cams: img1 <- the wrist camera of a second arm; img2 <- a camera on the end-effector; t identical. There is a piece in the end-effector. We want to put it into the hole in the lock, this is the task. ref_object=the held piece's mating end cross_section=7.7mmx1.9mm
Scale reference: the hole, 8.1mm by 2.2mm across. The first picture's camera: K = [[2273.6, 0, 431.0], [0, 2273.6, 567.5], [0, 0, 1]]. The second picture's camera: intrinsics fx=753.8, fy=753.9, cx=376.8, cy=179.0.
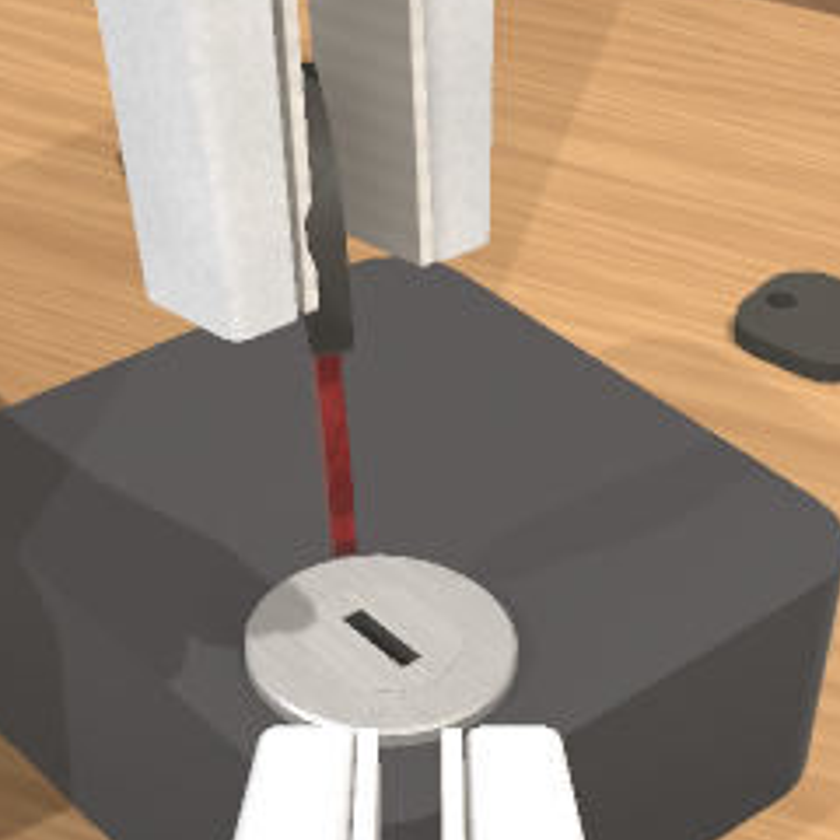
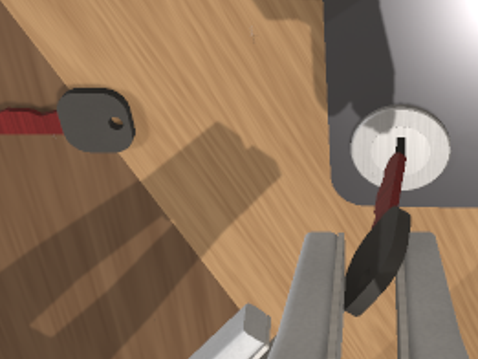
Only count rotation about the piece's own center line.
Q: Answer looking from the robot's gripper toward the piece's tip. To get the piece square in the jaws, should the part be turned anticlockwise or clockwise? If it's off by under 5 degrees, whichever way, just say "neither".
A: anticlockwise
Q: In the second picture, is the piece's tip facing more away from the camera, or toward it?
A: away
